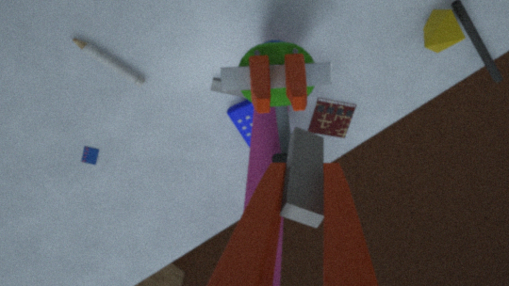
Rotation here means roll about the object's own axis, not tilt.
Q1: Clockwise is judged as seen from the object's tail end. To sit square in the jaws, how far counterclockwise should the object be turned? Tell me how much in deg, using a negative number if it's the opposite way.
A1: 25
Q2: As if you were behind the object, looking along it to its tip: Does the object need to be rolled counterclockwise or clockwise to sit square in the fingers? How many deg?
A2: 25 degrees counterclockwise
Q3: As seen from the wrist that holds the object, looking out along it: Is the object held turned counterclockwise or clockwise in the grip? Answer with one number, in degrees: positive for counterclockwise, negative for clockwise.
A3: -25
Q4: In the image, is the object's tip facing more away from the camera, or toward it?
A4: away
